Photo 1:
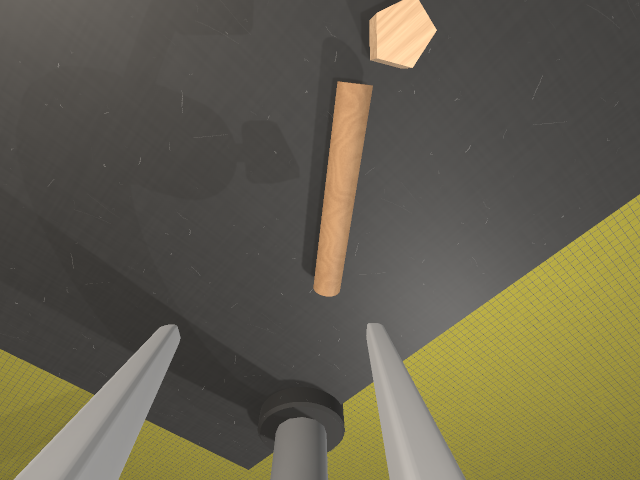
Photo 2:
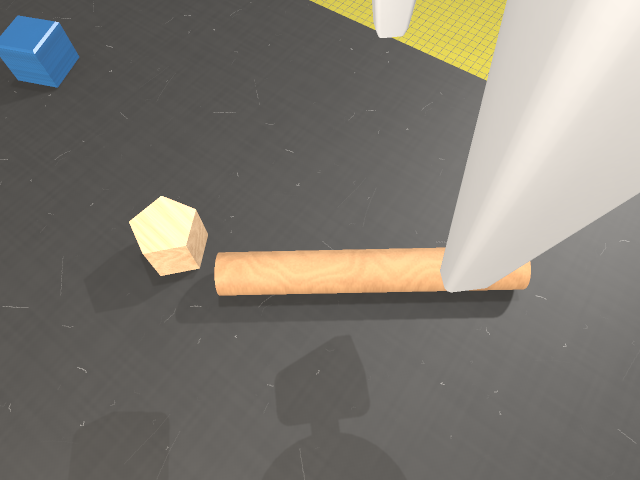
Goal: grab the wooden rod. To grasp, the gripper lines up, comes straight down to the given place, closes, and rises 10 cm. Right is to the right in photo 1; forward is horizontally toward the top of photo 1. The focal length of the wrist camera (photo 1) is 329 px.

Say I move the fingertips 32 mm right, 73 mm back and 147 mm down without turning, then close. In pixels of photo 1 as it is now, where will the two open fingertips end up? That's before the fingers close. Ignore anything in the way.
(301, 275) and (375, 275)

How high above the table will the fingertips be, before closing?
2 mm

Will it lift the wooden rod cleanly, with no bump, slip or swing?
Yes

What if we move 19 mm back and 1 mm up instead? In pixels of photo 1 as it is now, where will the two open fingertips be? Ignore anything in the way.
(188, 377) and (363, 375)

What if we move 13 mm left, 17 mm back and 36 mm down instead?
(188, 305) and (325, 304)

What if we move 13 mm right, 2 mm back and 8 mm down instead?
(225, 320) and (400, 319)

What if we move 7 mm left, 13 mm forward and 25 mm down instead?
(178, 260) and (341, 259)

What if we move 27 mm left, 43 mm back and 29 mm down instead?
(161, 360) and (294, 359)

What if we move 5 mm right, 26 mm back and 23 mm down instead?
(223, 341) and (368, 339)

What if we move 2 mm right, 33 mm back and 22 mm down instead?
(218, 354) and (360, 352)

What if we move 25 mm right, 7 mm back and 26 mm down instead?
(267, 300) and (418, 298)
